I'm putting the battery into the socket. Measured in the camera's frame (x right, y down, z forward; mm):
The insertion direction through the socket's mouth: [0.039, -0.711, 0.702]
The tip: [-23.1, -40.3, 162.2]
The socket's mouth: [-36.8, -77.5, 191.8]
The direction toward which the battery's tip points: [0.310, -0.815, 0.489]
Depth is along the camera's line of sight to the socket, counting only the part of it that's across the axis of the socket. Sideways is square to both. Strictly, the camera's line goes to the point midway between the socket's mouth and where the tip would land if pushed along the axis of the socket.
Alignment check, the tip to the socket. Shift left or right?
Left

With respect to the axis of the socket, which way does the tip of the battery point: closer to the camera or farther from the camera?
Closer

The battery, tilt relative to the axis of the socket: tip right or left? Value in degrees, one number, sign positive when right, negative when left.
9.4
